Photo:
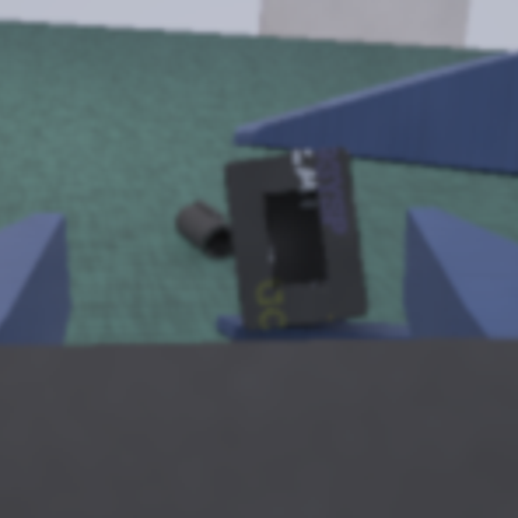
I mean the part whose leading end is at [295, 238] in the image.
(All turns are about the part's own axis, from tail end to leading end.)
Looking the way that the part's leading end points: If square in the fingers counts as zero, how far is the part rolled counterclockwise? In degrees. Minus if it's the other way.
-12
